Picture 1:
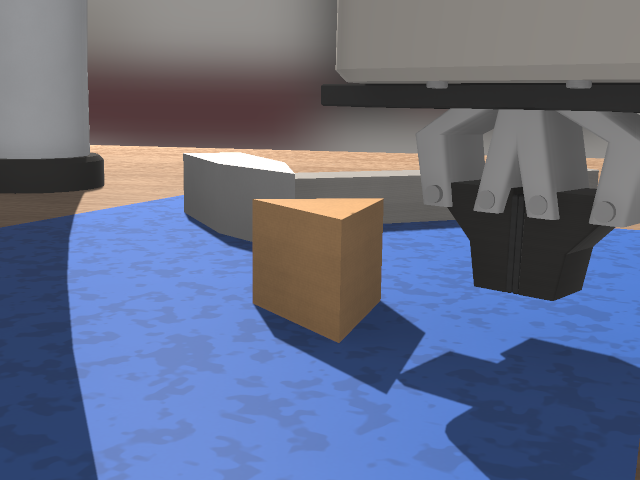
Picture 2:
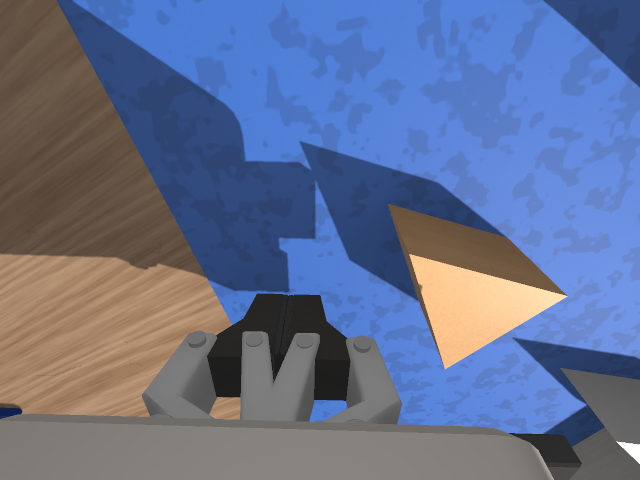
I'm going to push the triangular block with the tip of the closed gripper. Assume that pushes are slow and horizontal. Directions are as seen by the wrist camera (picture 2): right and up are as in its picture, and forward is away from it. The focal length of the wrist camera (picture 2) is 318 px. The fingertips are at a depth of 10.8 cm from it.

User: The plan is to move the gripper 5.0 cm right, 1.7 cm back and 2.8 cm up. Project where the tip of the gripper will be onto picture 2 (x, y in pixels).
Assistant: (459, 230)

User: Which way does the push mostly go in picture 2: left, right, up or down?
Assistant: right

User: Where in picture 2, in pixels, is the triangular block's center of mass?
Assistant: (453, 276)

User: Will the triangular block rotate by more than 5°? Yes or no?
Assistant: Yes
